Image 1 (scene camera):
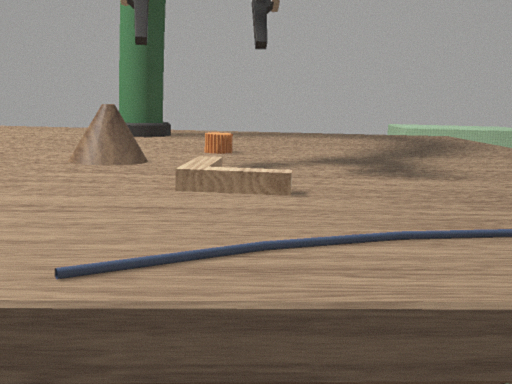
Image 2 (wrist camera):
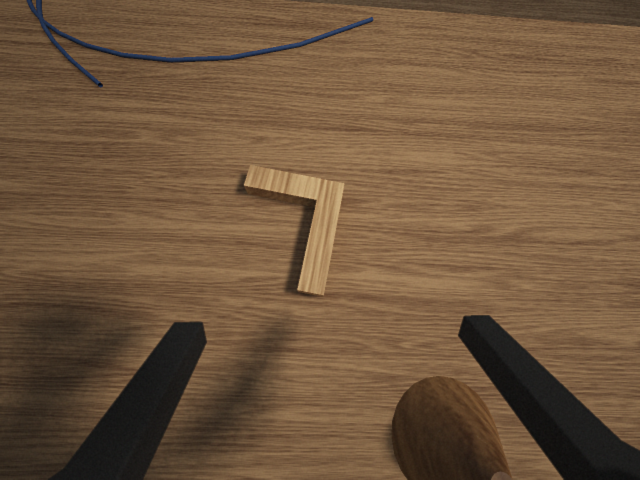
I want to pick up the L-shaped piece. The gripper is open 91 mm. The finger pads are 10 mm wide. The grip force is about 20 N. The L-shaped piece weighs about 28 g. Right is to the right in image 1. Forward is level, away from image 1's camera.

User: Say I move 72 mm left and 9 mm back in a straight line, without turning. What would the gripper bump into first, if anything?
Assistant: Nothing
